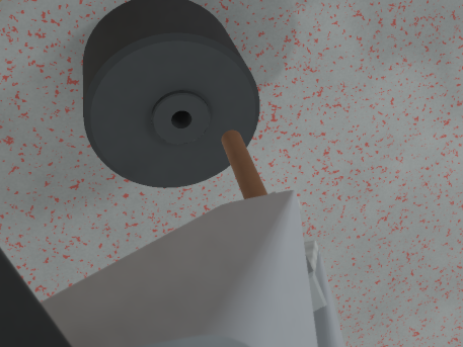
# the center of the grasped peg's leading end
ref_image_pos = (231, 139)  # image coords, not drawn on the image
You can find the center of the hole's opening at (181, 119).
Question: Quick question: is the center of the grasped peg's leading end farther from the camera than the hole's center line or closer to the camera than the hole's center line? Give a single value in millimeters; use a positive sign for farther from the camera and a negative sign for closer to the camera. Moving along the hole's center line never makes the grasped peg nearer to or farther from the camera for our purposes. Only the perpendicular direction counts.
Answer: 0

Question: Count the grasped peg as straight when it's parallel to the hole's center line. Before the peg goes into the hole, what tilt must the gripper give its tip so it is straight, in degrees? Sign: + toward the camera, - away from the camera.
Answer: +2.2°

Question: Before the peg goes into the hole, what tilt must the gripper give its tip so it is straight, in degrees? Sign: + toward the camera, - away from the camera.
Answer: +2.2°

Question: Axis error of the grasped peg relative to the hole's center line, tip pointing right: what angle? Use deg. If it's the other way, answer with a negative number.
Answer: 0.2

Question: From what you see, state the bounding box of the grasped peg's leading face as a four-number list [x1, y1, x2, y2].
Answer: [221, 130, 241, 148]

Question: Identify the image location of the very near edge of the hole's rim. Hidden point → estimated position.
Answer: (178, 111)

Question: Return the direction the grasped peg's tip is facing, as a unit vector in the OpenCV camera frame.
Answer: [-0.37, -0.35, 0.86]

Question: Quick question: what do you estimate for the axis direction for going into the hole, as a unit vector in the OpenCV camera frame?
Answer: [-0.38, -0.38, 0.84]

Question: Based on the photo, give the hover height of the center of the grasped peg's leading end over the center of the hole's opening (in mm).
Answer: 19 mm

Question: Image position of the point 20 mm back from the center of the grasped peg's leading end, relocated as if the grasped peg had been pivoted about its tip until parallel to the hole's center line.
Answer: (250, 182)

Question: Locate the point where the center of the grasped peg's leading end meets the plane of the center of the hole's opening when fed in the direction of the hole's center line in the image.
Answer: (217, 106)
